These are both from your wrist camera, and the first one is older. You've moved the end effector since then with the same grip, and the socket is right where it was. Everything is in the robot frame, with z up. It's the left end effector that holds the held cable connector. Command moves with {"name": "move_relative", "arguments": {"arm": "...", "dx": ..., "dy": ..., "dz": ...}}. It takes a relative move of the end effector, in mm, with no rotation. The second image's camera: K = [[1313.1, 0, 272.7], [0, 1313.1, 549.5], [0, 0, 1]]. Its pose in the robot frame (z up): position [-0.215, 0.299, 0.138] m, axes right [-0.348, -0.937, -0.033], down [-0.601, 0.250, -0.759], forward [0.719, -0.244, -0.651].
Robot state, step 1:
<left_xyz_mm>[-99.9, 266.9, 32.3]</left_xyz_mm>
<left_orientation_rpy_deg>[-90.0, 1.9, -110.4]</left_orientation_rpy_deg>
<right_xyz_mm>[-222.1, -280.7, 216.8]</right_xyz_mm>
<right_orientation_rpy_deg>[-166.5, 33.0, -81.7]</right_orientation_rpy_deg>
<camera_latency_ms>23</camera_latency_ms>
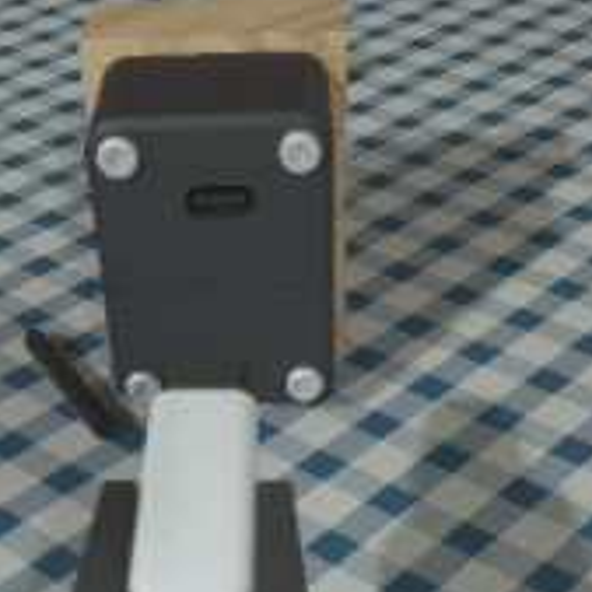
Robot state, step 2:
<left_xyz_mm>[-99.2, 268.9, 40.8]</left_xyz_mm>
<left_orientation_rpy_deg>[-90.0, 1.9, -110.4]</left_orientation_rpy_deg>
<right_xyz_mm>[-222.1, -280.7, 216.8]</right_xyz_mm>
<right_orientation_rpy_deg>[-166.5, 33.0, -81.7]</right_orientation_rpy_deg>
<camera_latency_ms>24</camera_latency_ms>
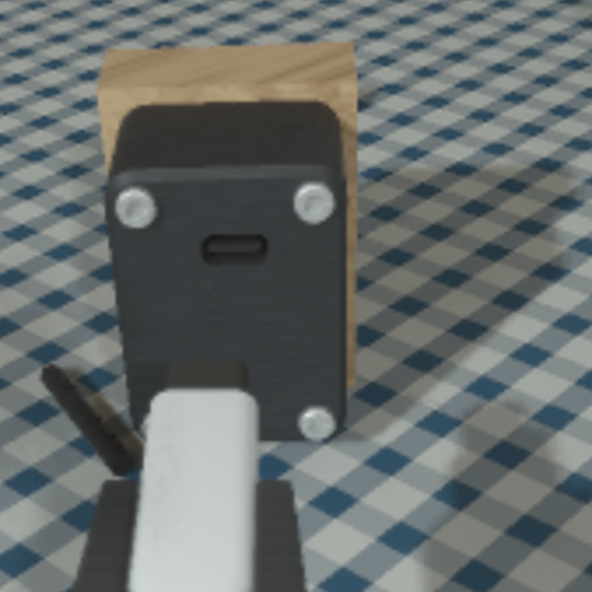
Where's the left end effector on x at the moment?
-99.2
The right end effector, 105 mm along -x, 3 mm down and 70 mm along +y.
{"name": "move_relative", "arguments": {"arm": "right", "dx": -105.0, "dy": 70.0, "dz": -3.0}}
